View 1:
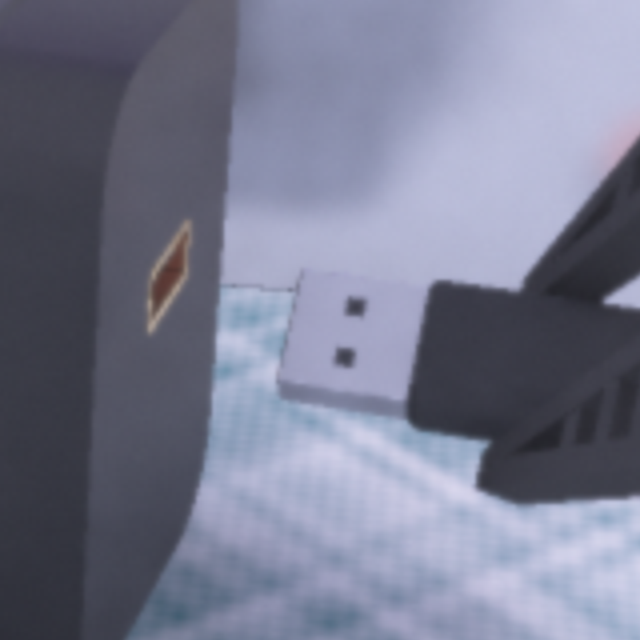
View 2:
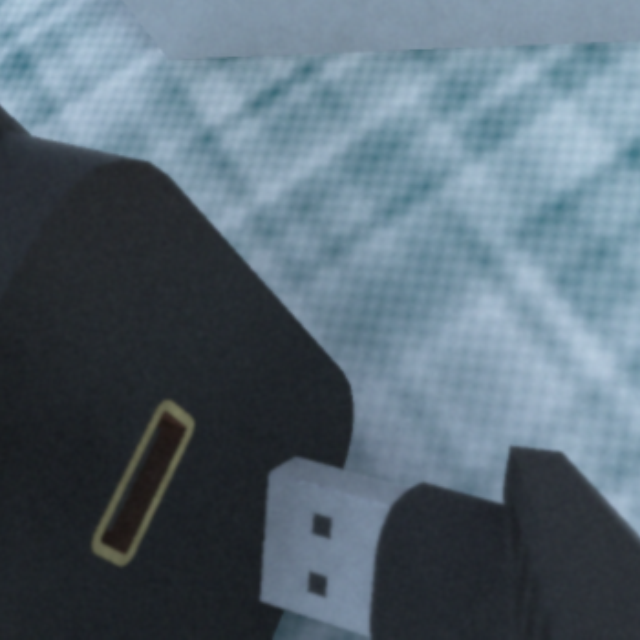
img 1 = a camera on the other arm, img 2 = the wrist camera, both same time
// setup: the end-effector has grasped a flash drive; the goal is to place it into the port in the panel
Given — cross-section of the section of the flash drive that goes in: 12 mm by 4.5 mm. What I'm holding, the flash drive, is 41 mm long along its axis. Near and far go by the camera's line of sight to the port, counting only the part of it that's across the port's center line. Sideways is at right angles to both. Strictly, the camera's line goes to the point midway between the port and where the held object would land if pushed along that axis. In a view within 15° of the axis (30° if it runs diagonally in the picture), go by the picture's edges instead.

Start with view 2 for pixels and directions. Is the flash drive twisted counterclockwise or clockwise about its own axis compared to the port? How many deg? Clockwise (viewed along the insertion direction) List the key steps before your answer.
Across its leading end, its midline runs from (272, 591) to (281, 463)
Matched to the port, that would run from (249, 595) to (302, 463)
So it's rolled about 38° counterclockwise
=> 38° counterclockwise

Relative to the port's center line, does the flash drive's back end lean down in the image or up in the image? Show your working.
Leading end at (276, 527)
20 mm back along its center line: (486, 591)
If it were straight, that would be at (483, 600)
The difference has a component of 9.3 px up in the image
At about 12.89 px/mm, that's 9.3 / 12.89 = 0.7 mm
Its back end leans asin(0.7 / 20) = 2° that way, so its leading end points down in the image
=> up

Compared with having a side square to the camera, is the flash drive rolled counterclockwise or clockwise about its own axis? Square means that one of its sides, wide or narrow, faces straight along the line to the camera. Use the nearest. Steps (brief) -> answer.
Across its leading end, its midline runs from (272, 591) to (281, 463)
Square to the camera, that would run from (254, 597) to (298, 460)
So it's rolled about 29° counterclockwise
=> counterclockwise

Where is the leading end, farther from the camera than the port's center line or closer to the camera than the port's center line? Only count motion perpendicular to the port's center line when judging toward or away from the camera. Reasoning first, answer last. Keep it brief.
View 2: leading end at (276, 527), port at (144, 482)
View 1: leading end at (289, 333), port at (168, 275)
Let g be the gap along the axis, d the offset away from view 2's camera, and s the offset downward in view 2
s ≈ -0.1 mm
In view 2 it looks 12.0 mm out along the axis: 0.83 g + 0.56 d = 12.0
In view 1 it looks 3.5 mm across the axis (down is positive): 0.83 d + 0.55 s = 3.5
Solving: g = 11.6 mm, d = 4.3 mm
=> farther
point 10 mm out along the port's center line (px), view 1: (273, 293)
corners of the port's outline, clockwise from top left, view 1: (187, 227), (184, 272), (149, 325), (152, 278)
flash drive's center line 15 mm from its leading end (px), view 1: (454, 358)
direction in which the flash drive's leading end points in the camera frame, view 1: [-0.92, -0.14, 0.36]
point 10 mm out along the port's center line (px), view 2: (238, 515)
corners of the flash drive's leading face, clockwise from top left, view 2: (266, 471), (295, 455), (286, 580), (258, 601)
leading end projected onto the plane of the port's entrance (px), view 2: (169, 490)
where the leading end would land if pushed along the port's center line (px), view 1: (168, 312)

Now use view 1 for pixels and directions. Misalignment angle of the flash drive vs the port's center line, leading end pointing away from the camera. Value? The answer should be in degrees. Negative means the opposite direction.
-2

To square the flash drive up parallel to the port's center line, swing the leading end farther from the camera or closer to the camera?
farther
